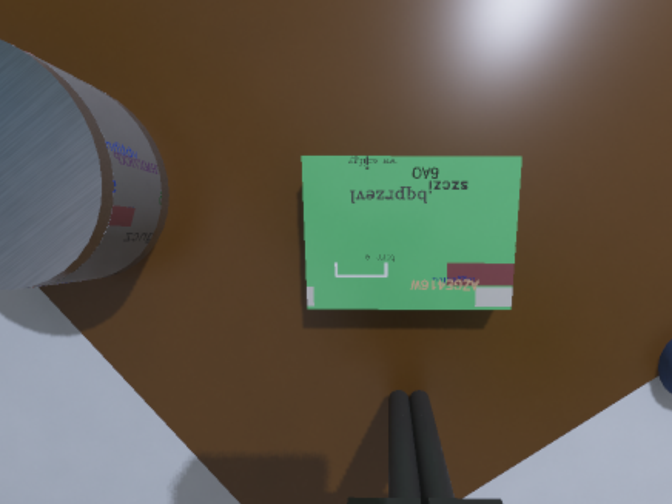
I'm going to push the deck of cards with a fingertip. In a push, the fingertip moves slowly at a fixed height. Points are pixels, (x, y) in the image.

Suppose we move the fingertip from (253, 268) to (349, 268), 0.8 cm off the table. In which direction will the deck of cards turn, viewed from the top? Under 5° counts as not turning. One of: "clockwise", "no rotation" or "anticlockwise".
anticlockwise
